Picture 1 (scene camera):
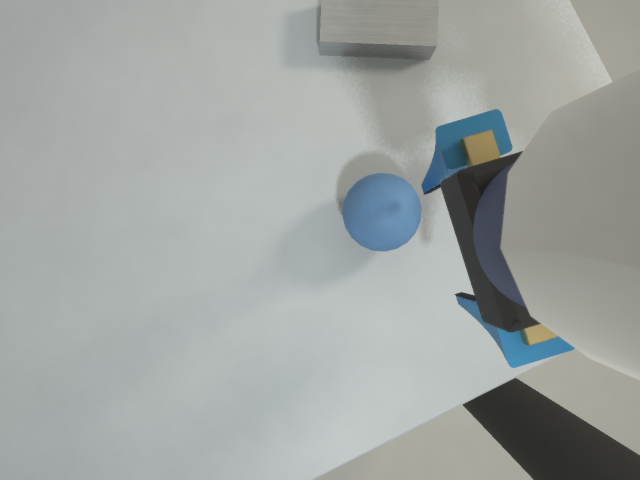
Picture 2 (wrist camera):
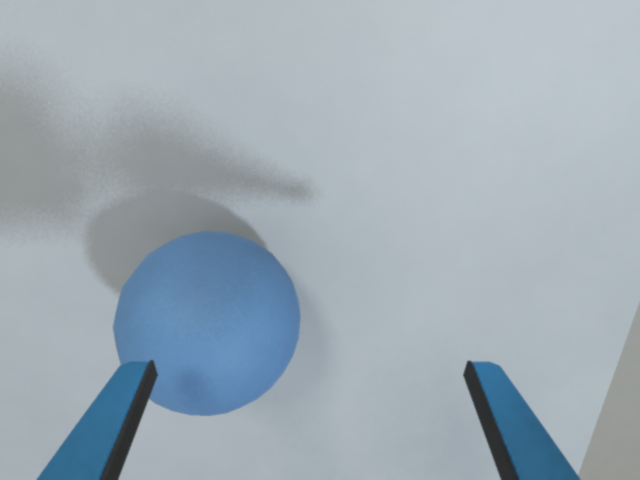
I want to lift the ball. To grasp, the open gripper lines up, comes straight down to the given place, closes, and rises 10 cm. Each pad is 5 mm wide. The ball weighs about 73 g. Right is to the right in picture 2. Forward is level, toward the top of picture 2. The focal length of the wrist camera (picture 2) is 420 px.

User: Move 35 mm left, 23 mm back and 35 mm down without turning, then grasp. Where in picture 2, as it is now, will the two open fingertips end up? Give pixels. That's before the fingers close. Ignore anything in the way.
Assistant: (96, 328) and (313, 328)

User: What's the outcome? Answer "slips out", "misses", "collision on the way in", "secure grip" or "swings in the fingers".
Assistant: secure grip
